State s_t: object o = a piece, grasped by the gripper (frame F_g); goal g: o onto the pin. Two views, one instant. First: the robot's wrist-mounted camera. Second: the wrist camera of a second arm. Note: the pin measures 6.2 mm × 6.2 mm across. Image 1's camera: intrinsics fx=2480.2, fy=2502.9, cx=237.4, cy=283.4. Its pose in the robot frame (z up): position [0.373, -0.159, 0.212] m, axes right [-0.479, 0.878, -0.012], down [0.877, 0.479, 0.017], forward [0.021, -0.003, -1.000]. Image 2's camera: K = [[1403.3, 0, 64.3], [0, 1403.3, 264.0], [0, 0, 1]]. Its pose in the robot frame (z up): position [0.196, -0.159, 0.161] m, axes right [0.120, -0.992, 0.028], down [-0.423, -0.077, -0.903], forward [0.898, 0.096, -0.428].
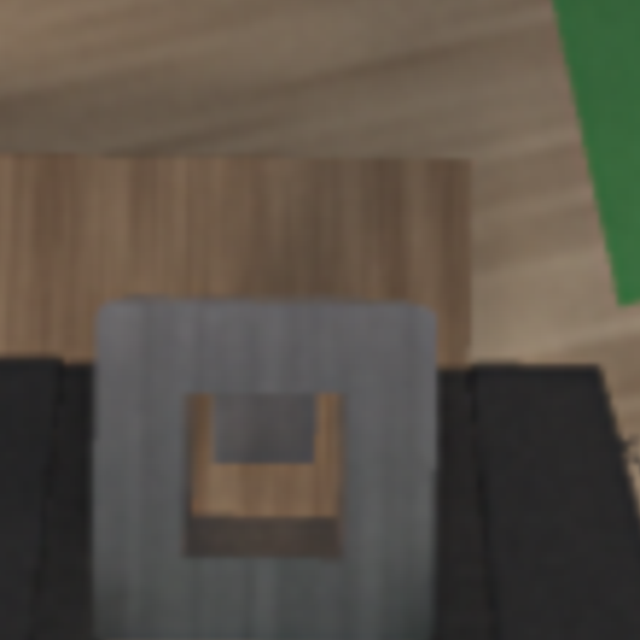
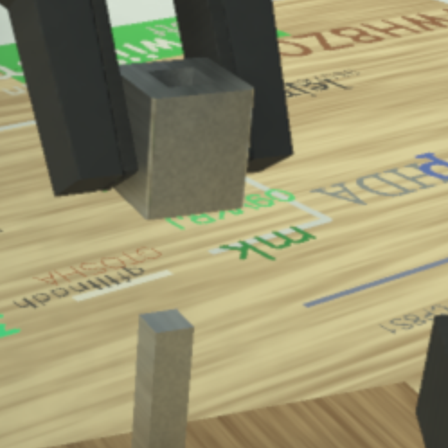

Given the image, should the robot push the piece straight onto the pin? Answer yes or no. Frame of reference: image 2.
Yes. It's lined up and straight, so guide it straight on.
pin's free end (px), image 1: (263, 411)
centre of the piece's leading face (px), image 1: (264, 444)
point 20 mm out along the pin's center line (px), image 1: (263, 437)
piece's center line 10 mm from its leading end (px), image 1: (264, 461)
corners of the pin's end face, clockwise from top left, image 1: (212, 358), (316, 359), (315, 464), (211, 462)
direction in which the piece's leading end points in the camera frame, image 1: [0.01, -0.01, 1.00]
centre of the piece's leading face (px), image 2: (173, 195)
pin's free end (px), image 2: (166, 320)
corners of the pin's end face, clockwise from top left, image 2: (138, 314), (176, 308), (194, 326), (155, 333)
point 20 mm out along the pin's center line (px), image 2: (174, 196)
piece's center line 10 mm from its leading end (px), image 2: (177, 129)
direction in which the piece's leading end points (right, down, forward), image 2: [-0.03, 0.90, 0.43]
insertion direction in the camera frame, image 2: [-0.03, 0.90, 0.43]
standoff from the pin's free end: 20.1 mm
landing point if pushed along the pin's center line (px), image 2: (164, 319)
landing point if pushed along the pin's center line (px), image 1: (265, 417)
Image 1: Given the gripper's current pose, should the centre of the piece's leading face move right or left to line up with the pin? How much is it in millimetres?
0.1 mm left
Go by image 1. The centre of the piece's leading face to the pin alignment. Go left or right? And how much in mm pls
0.1 mm left
